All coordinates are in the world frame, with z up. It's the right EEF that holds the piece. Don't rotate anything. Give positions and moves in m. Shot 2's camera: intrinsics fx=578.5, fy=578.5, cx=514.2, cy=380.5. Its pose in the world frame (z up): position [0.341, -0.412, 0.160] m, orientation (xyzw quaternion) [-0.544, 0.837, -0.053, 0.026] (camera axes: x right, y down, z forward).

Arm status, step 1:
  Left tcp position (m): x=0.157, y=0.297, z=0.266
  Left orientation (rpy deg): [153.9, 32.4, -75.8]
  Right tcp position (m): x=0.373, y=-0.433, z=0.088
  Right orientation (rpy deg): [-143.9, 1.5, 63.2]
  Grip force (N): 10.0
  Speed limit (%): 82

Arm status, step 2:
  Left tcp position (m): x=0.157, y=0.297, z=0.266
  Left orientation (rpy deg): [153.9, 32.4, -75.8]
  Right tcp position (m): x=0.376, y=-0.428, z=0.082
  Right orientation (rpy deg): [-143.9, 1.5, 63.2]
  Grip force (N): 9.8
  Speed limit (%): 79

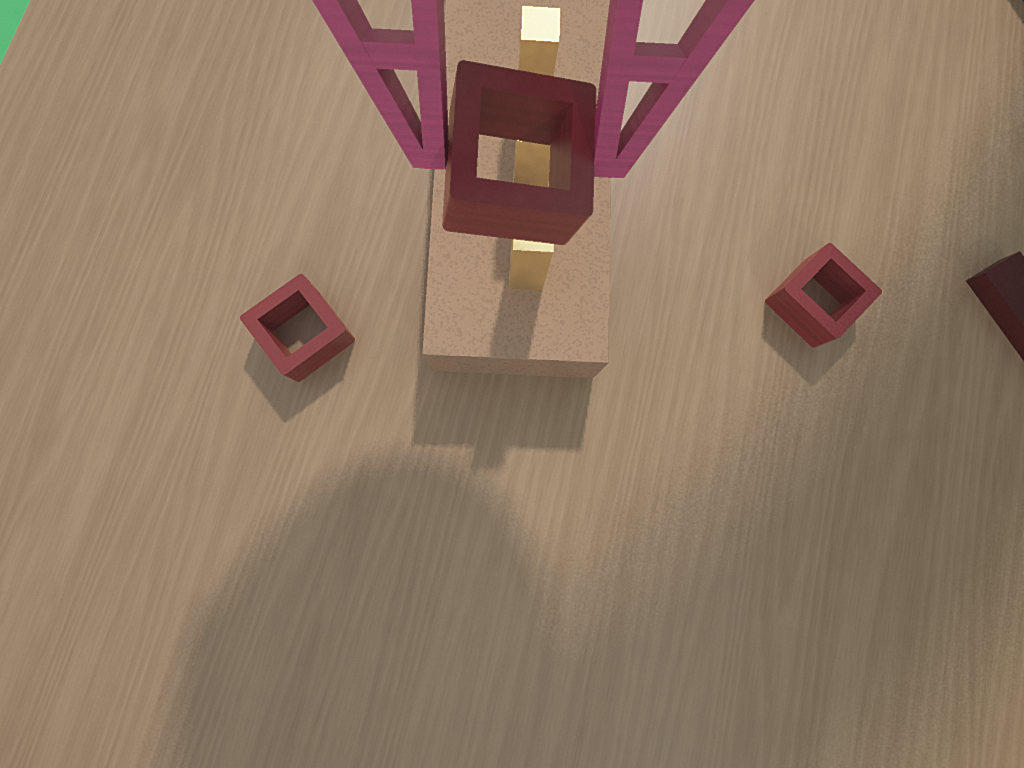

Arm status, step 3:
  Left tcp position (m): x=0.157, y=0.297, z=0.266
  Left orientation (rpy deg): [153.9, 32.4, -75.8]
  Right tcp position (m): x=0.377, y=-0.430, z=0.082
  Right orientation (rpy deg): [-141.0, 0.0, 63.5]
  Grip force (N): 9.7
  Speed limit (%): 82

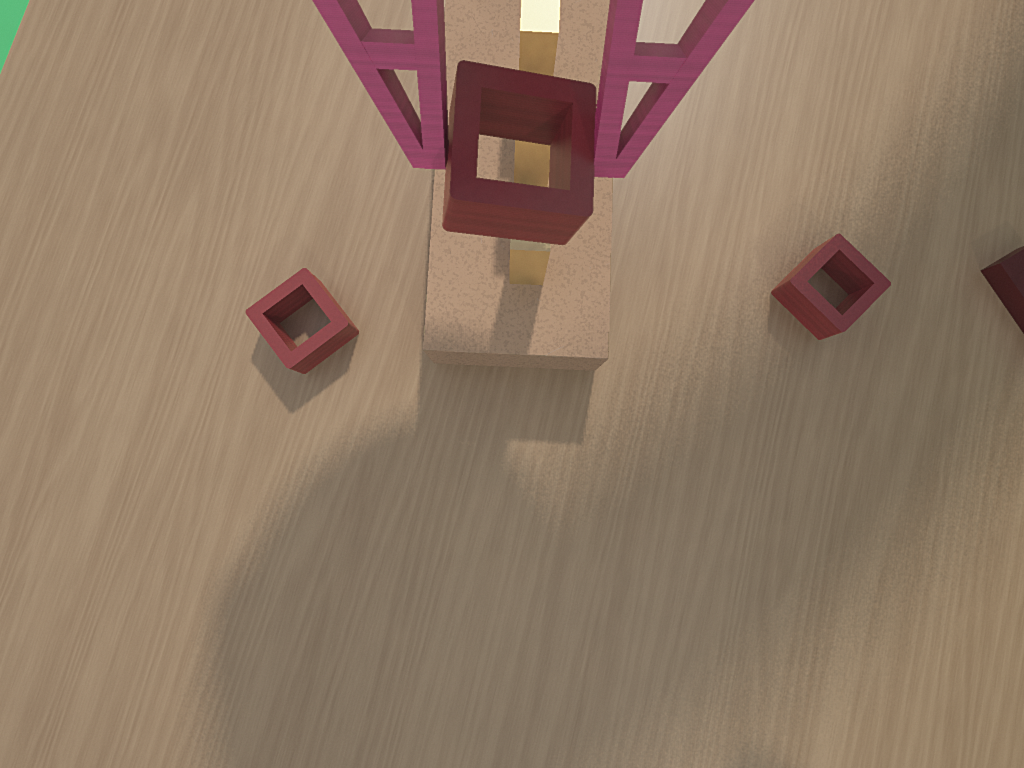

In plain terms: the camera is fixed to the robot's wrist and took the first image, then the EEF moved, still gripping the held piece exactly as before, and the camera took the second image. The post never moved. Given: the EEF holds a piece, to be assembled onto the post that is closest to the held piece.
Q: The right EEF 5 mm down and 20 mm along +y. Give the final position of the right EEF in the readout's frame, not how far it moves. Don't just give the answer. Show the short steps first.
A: Now at x=0.377, y=-0.430, z=0.082
Move by x=0.000, y=0.020, z=-0.005
x: 0.377 + 0.000 = 0.377
y: -0.430 + 0.020 = -0.410
z: 0.082 - 0.005 = 0.077
=> x=0.377, y=-0.410, z=0.077

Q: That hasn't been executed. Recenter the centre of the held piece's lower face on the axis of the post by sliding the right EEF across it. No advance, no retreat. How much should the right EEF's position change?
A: x=0.001, y=-0.005, z=0.000
